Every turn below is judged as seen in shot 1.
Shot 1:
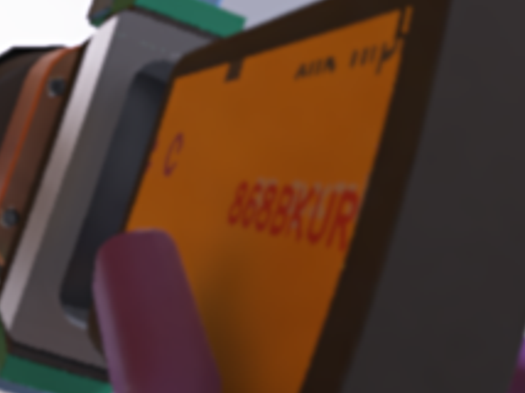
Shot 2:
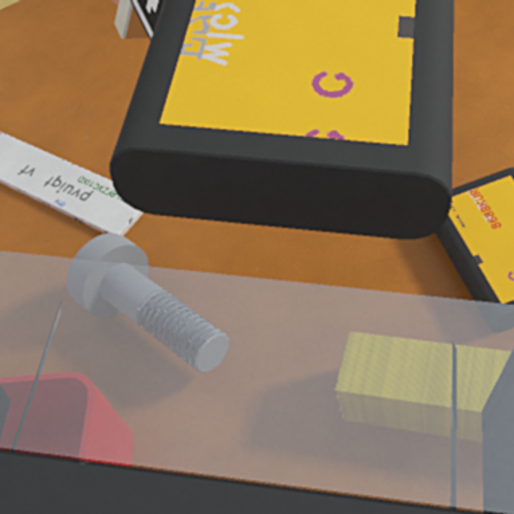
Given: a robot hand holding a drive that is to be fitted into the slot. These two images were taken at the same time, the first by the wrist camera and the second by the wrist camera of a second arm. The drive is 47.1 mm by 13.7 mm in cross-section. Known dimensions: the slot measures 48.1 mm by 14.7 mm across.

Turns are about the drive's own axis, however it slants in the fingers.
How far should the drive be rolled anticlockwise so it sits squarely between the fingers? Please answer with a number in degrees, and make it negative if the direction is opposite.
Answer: 20.0

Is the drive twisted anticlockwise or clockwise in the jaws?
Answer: Clockwise

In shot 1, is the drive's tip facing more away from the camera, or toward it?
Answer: Away
